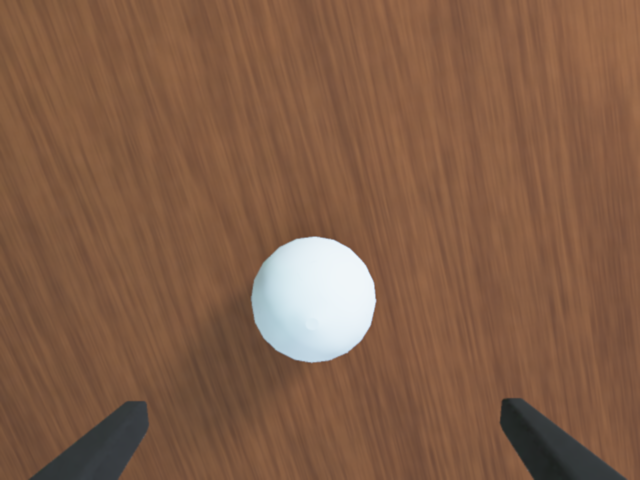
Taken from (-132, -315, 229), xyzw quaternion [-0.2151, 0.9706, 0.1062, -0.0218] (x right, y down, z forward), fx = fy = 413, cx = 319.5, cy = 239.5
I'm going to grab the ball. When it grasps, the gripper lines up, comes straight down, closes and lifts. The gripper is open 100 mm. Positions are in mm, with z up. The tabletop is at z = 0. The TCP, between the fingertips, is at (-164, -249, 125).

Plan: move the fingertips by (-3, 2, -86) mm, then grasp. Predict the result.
It's held firmly, and lifts cleanly.
